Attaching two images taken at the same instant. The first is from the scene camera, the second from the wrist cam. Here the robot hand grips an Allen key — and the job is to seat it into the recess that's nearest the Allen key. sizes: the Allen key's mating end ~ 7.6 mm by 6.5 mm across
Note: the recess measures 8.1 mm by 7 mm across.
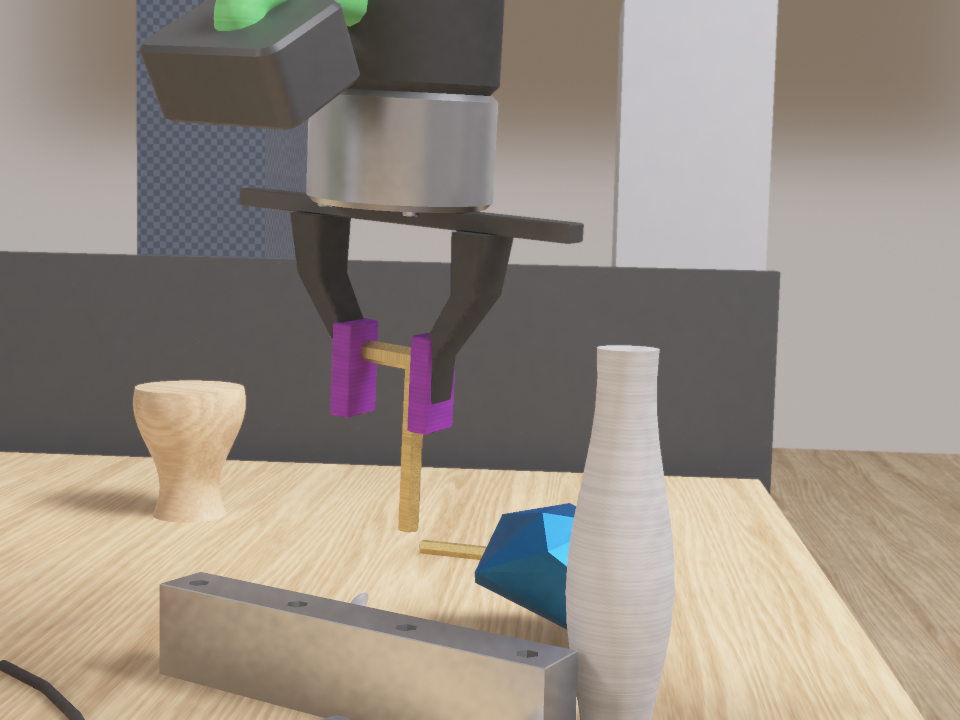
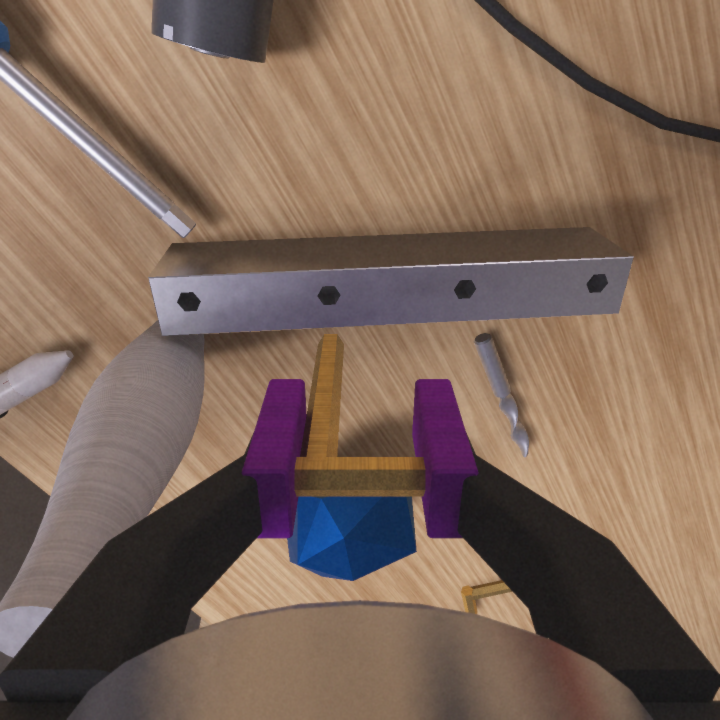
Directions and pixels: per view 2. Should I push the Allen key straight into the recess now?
Not yet. Swing the Allen key's tail end 4° to the right and 3° away from the viewer, pivoting on its leading end. Then guide it straight in.
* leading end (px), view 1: (408, 529)
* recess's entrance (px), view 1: (406, 627)
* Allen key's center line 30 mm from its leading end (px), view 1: (412, 443)
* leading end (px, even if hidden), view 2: (331, 343)
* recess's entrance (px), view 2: (328, 295)
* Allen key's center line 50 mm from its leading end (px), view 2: (319, 448)
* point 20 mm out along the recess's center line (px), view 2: (330, 321)
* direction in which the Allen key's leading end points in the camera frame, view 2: [0.00, -0.46, 0.89]
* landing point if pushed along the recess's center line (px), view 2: (328, 295)
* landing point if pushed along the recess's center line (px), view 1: (406, 627)
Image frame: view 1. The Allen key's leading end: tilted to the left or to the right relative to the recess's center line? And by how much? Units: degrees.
left, 2°
